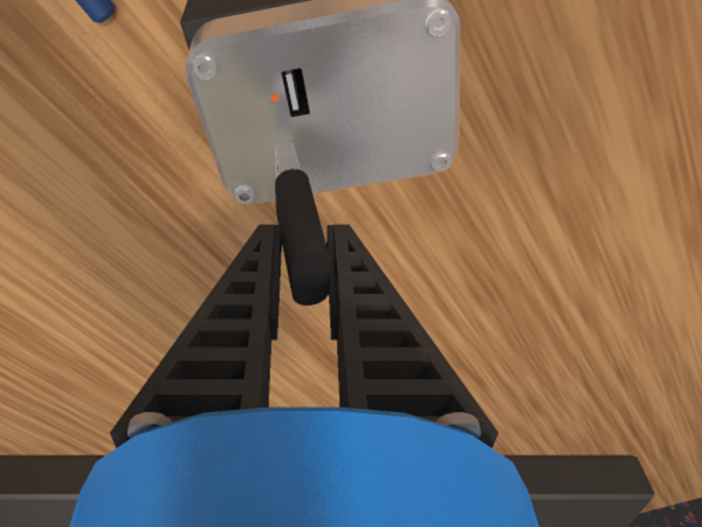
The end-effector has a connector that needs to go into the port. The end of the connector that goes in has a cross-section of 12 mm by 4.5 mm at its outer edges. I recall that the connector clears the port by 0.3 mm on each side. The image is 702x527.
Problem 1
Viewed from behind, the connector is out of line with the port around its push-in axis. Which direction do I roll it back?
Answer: Counterclockwise
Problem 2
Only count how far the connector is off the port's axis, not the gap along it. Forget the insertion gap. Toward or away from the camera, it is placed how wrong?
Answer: Too far away from the camera
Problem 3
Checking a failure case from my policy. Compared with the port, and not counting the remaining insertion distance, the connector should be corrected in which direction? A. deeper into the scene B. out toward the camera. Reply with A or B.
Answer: B
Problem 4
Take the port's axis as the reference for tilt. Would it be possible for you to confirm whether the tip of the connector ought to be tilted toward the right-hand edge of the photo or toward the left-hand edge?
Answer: It ought to be tilted toward the right-hand edge.
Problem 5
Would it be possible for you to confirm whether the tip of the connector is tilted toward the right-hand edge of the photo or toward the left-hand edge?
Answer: It is tilted toward the left-hand edge.
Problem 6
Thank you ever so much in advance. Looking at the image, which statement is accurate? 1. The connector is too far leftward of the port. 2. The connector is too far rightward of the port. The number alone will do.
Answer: 1
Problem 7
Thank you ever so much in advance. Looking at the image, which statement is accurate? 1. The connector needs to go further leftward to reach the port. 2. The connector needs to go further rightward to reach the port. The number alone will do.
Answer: 2
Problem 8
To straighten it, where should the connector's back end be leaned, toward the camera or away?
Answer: It should be leaned toward the camera.
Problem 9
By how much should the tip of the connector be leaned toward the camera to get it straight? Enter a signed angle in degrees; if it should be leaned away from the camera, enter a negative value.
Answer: -3°
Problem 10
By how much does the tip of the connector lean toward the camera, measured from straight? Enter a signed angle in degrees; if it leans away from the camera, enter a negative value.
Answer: 3°
